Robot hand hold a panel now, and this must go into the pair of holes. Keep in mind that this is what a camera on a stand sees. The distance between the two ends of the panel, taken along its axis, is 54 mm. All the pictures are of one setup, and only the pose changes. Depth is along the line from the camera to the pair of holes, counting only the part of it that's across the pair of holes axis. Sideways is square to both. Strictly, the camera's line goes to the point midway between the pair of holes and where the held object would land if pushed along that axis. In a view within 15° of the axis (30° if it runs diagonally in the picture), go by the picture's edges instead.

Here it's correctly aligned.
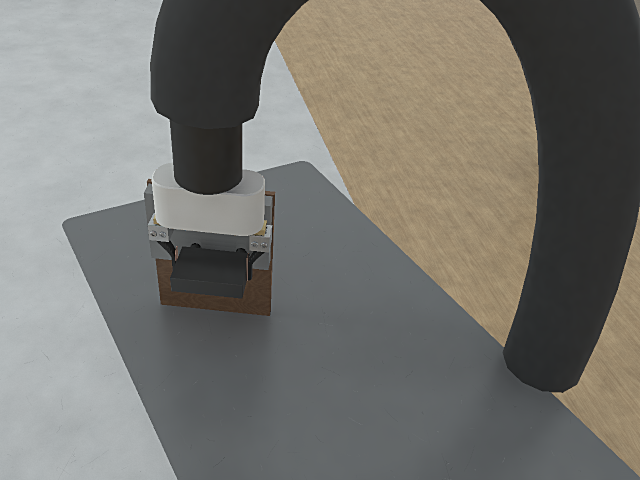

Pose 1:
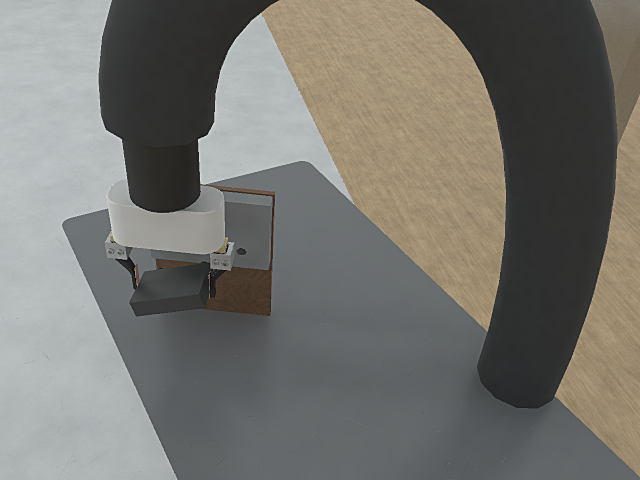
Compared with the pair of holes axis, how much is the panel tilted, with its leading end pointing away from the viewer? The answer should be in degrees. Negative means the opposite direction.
+3

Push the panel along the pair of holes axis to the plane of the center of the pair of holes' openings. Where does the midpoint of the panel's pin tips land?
(188, 251)

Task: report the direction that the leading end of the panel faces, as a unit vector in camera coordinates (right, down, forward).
[0.07, -0.57, 0.82]

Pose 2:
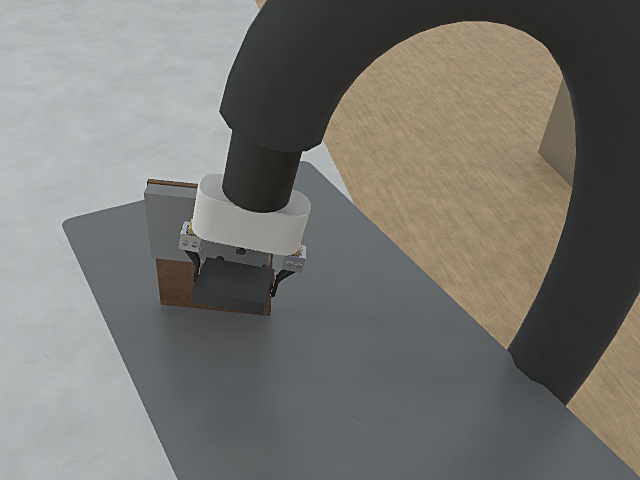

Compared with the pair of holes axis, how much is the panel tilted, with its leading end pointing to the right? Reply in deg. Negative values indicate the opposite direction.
+4

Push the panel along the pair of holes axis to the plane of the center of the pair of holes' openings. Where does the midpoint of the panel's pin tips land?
(245, 253)

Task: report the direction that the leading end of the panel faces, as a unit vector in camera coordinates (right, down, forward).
[0.15, -0.61, 0.78]
